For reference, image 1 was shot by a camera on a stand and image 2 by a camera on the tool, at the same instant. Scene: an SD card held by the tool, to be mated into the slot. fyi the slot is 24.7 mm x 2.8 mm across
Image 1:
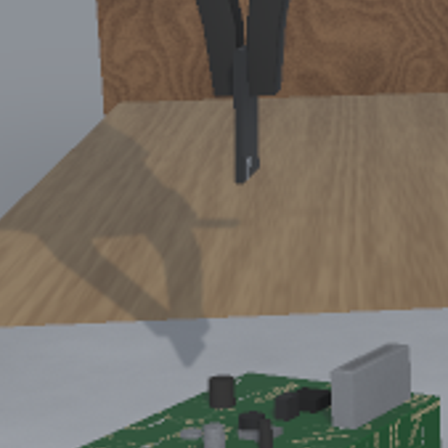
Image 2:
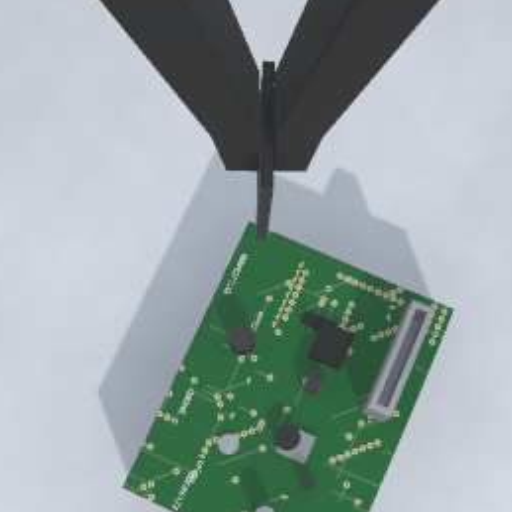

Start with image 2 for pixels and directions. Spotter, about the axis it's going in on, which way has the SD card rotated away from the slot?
Counterclockwise
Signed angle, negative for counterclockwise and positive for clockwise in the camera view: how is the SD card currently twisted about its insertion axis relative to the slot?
-24°
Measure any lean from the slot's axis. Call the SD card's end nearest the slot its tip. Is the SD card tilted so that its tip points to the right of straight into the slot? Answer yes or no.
no
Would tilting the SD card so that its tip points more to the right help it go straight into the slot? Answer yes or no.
yes
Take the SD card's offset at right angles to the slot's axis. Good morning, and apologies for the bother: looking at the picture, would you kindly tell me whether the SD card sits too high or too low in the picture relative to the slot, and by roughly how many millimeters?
Too high, by 30.5 mm
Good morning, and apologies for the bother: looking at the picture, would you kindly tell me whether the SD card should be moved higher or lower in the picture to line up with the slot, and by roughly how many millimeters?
Lower, by 30.5 mm
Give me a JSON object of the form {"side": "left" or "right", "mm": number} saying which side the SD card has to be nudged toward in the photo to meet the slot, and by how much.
{"side": "right", "mm": 32.7}
